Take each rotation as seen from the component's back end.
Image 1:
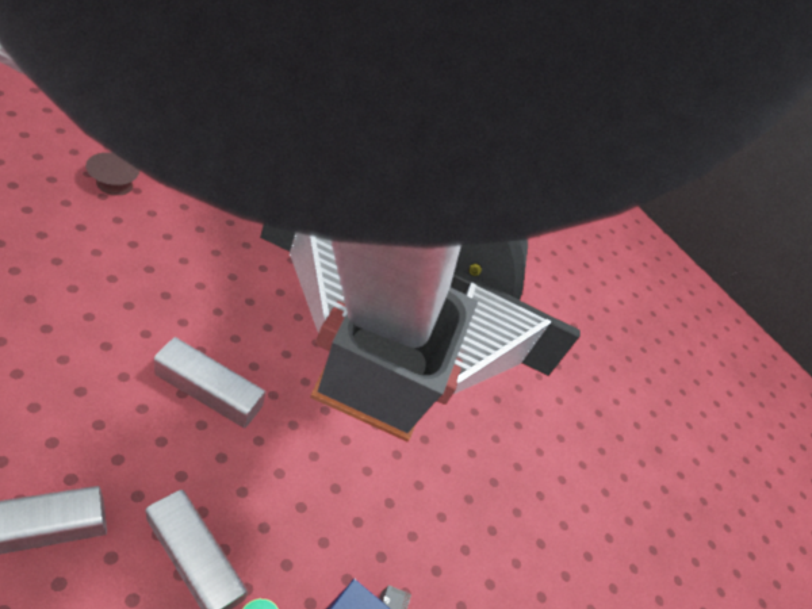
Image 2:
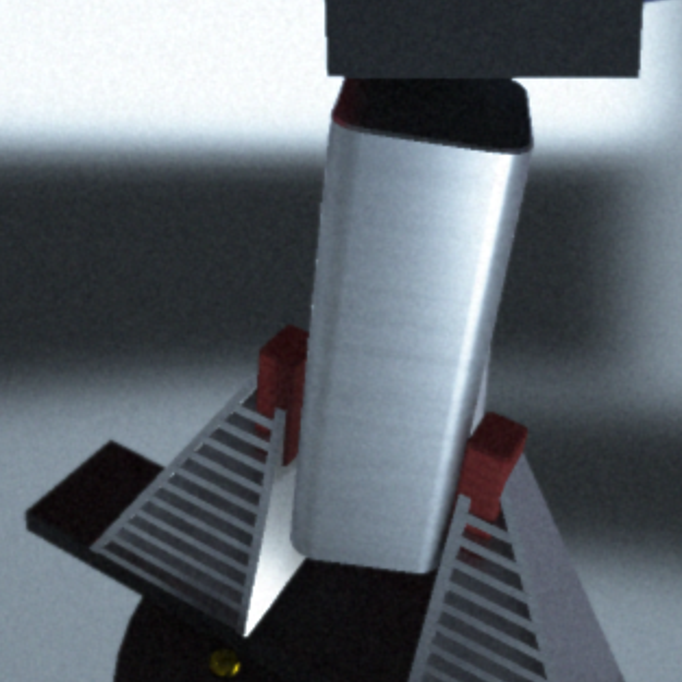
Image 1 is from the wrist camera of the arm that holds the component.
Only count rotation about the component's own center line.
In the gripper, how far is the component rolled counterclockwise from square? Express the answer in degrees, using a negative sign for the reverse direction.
-22.7

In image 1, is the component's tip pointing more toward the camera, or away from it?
away
